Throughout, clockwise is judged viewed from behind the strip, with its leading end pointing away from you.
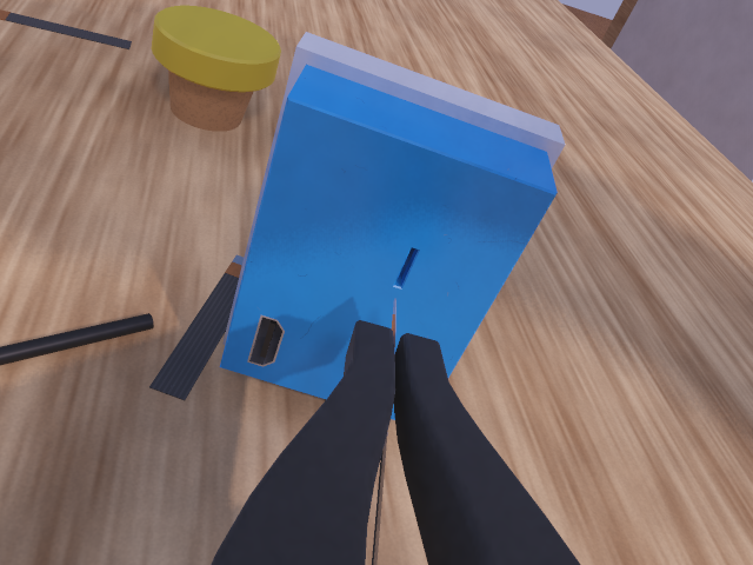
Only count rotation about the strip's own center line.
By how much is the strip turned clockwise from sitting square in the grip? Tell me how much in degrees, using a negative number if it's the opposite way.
-15

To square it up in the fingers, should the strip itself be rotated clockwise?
Yes
